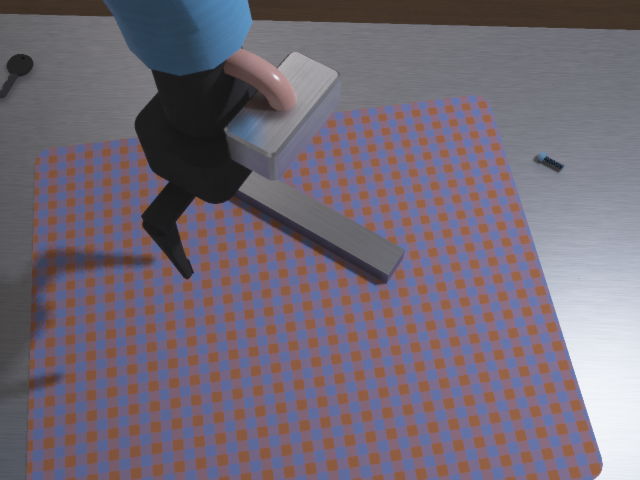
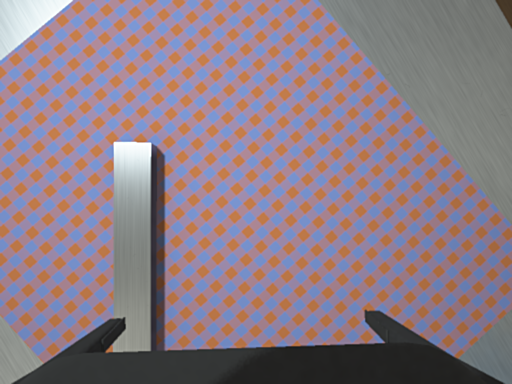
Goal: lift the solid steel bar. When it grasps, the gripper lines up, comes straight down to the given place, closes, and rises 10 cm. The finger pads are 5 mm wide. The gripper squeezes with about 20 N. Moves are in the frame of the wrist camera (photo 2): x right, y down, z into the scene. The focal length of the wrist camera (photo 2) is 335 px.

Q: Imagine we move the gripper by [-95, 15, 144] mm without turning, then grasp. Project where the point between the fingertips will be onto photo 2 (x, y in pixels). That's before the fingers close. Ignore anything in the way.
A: [139, 272]

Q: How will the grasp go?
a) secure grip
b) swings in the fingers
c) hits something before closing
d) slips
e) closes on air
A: a

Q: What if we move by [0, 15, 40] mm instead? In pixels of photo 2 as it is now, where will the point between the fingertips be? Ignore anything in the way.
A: [248, 319]

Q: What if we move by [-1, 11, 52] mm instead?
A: [247, 304]

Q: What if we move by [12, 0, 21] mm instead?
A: [273, 303]

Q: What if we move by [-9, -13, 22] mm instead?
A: [228, 274]
